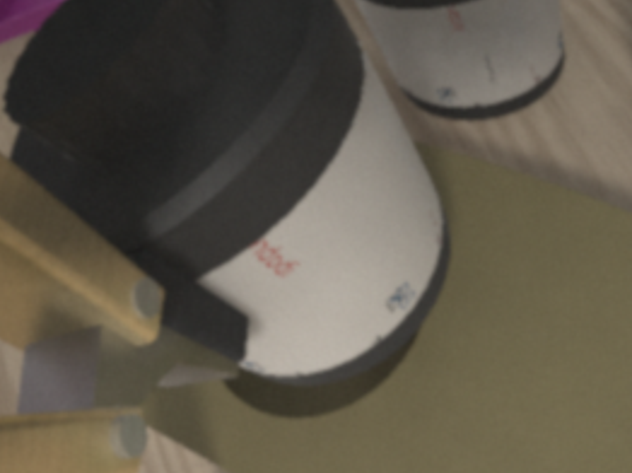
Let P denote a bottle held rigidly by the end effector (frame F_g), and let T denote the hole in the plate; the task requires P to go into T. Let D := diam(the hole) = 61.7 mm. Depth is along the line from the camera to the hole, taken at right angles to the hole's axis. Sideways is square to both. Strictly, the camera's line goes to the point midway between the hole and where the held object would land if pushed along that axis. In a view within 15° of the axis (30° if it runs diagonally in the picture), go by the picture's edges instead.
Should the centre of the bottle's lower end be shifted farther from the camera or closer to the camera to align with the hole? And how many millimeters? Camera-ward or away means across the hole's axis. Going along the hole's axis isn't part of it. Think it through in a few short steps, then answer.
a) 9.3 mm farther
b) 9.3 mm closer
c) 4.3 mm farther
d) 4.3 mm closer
Leading end at (327, 266), hole at (308, 297)
Gap along the axis ≈ 17.4 mm
Pushed straight in, it lands at (355, 293)
Its miss has a component of 32.1 px closer to the camera
Scale that way ≈ 3.44 px/mm
Offset = 32.1 / 3.44 = 9.3 mm
Answer: a
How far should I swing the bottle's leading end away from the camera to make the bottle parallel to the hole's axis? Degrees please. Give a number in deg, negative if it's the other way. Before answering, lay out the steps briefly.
Leading end at (327, 266)
50 mm back along its center line: (200, 140)
If it were straight, that would be at (200, 150)
The difference has a component of 6.6 px farther from the camera
At about 4.06 px/mm, that's 6.6 / 4.06 = 1.6 mm
Its back end leans asin(1.6 / 50) = 2° that way, so its leading end points closer to the camera
Answer: 2
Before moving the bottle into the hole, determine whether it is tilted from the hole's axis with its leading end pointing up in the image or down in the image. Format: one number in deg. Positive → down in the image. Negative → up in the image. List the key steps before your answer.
Leading end at (327, 266)
50 mm back along its center line: (200, 140)
If it were straight, that would be at (200, 150)
The difference has a component of 8.1 px up in the image
At about 6.64 px/mm, that's 8.1 / 6.64 = 1.2 mm
Its back end leans asin(1.2 / 50) = 1° that way, so its leading end points down in the image
Answer: 1
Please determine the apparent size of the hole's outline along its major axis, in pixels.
247 px
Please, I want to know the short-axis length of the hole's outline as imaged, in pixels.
204 px
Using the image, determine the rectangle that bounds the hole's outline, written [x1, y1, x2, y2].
[205, 190, 429, 418]
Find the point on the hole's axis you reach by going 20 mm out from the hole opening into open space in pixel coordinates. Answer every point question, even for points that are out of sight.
(271, 268)
